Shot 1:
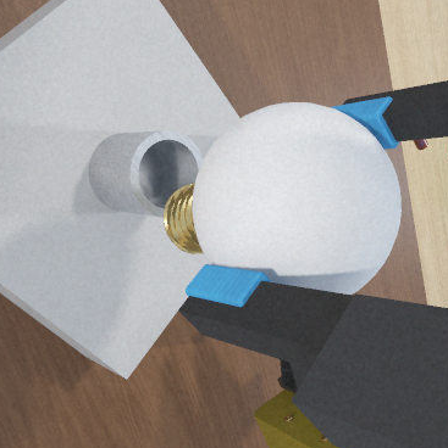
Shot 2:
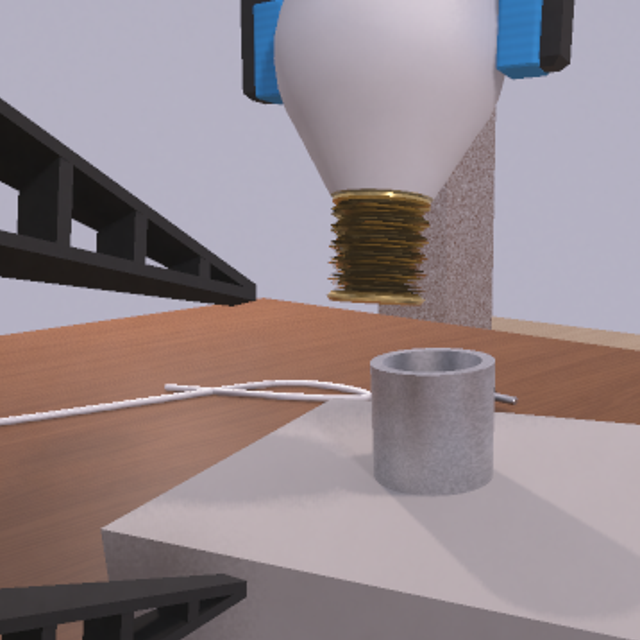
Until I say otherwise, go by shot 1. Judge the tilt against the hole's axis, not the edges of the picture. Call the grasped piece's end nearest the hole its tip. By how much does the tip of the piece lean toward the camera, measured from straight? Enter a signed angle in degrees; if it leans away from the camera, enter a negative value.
-8.1°
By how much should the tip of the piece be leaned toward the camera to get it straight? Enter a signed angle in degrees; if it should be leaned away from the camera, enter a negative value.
8.1°
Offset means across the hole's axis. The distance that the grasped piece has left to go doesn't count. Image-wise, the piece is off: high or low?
Low
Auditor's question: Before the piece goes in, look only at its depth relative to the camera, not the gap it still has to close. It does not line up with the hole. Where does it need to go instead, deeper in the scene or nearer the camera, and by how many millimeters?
Nearer the camera, 1.0 mm
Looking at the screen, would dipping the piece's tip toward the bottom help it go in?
No
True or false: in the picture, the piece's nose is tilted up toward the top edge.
False
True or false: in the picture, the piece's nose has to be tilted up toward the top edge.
True
